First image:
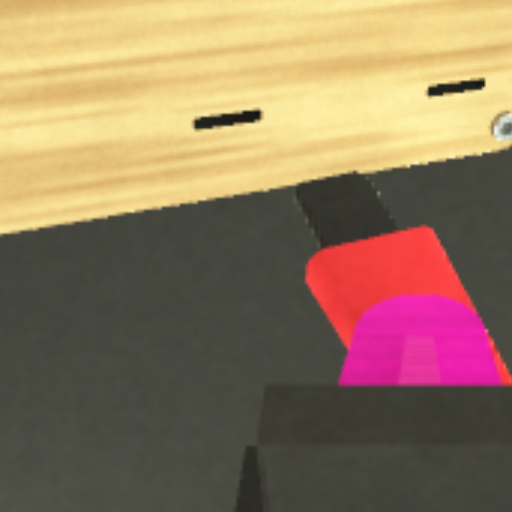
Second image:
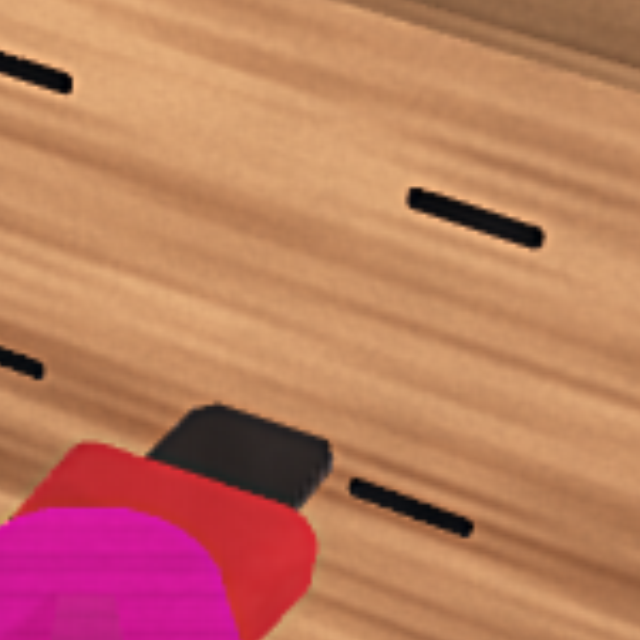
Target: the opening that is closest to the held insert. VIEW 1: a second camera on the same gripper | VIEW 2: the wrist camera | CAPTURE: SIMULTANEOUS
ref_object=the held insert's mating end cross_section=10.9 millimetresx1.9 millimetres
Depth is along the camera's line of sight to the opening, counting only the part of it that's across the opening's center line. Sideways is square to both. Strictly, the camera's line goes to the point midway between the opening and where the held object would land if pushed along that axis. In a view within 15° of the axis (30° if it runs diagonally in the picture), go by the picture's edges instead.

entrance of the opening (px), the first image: (228, 119)
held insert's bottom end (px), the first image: (327, 181)
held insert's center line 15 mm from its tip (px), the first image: (370, 255)
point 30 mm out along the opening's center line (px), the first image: (297, 219)
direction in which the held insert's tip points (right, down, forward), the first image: [-0.42, -0.67, 0.62]
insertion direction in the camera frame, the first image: [-0.44, -0.52, 0.73]
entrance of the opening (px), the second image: (474, 218)
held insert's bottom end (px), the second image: (269, 430)
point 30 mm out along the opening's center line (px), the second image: (334, 429)
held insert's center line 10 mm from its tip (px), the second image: (215, 488)
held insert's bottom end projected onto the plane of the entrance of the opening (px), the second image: (404, 238)
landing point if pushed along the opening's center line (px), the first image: (259, 92)

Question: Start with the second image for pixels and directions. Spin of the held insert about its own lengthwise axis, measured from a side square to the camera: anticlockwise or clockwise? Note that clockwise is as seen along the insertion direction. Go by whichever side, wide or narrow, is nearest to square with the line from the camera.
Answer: anticlockwise

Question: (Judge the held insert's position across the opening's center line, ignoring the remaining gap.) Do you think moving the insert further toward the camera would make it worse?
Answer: No

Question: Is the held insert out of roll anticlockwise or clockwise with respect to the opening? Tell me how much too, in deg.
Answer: 2° anticlockwise

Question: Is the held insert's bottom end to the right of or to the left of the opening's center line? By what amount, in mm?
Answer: 3.6 mm left

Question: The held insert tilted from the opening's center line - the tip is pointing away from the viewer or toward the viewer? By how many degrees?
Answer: 10° away

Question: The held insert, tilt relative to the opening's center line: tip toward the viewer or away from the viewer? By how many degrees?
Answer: 10° away

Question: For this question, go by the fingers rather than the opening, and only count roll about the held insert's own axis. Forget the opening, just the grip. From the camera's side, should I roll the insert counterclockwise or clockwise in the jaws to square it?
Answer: counterclockwise

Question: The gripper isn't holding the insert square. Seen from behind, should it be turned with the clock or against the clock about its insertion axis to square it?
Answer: It should be turned against the clock.

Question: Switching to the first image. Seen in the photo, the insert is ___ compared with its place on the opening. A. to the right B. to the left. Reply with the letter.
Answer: A
